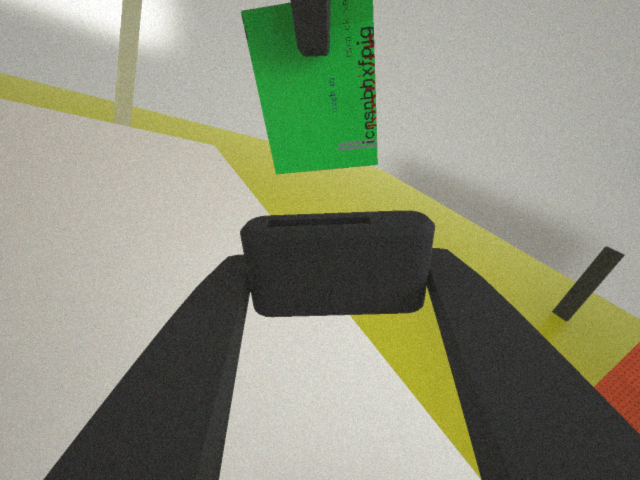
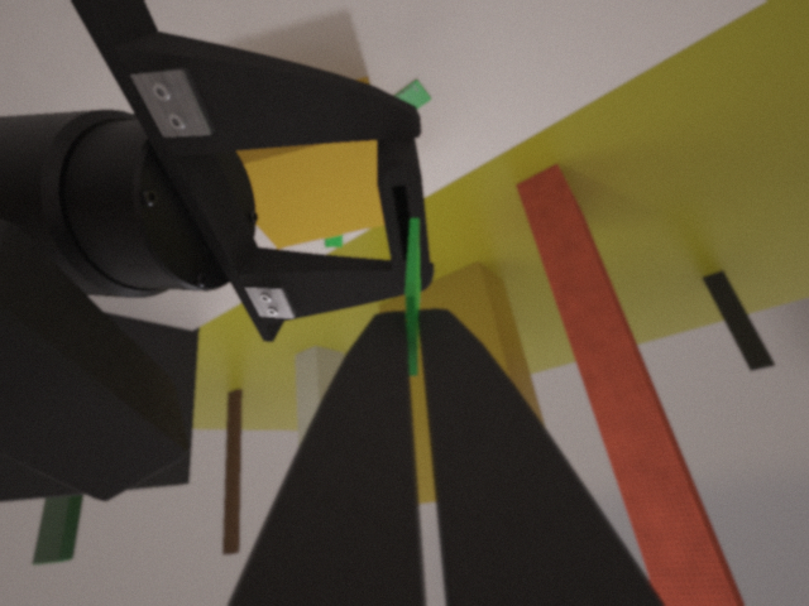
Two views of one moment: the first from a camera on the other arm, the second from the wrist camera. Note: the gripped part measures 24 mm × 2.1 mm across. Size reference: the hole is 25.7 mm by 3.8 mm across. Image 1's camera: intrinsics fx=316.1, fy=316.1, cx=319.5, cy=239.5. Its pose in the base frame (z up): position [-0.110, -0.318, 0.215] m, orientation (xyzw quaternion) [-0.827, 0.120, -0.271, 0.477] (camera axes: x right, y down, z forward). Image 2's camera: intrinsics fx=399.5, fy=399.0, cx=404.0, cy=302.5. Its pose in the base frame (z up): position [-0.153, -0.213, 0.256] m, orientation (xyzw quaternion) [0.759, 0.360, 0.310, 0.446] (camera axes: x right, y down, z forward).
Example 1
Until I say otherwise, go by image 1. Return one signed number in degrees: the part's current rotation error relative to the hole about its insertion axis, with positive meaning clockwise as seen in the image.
5

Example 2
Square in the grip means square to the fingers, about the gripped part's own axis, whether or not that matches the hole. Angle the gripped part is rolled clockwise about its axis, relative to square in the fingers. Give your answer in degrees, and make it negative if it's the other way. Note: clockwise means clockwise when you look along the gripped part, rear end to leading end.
0

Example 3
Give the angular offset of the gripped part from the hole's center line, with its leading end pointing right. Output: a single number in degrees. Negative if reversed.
5

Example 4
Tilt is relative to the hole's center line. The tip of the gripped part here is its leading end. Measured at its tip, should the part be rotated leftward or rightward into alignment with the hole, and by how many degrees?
Leftward, 5°

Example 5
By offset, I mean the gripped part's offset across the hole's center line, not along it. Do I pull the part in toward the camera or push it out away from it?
Pull it in toward the camera, 2.2 mm.

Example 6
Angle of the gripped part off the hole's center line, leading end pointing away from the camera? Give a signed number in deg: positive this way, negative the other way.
5

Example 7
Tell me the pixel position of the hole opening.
[317, 221]

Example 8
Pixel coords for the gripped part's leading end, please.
[326, 168]

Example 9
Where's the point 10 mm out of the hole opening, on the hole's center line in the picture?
[315, 182]

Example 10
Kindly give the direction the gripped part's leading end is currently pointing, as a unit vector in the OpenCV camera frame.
[0.13, 0.83, 0.55]

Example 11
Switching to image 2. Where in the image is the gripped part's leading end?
[415, 257]

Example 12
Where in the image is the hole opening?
[404, 225]

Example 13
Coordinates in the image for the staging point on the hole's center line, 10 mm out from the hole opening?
[406, 245]

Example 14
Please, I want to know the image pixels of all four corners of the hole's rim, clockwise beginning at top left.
[391, 186], [405, 184], [415, 259], [403, 260]

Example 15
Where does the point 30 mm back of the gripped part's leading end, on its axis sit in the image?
[412, 333]

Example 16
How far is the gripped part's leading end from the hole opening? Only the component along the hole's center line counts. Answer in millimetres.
12.7 mm

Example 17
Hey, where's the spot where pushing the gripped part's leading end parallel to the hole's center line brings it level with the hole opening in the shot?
[412, 231]

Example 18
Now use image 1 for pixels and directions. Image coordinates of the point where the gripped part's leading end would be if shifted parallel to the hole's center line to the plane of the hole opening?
[327, 217]

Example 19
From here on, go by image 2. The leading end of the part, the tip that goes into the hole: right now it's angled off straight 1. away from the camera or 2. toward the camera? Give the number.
1

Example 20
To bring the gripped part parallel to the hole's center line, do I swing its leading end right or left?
Left
